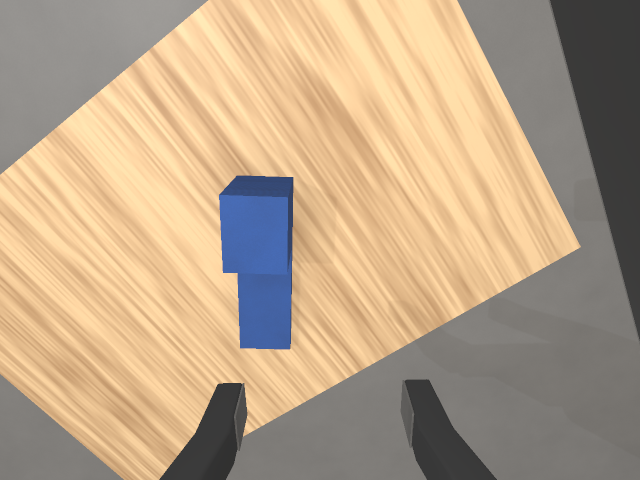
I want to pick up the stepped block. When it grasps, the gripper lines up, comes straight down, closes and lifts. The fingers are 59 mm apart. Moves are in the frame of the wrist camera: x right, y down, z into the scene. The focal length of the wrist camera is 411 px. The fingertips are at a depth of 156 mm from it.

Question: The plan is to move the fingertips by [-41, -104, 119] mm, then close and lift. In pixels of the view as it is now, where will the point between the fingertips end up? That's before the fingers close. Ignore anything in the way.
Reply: [261, 173]

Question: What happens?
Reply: It's held firmly, and lifts cleanly.

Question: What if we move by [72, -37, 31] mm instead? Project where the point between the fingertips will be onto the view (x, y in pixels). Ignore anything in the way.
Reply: [480, 289]

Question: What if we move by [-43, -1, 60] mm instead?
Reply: [241, 351]
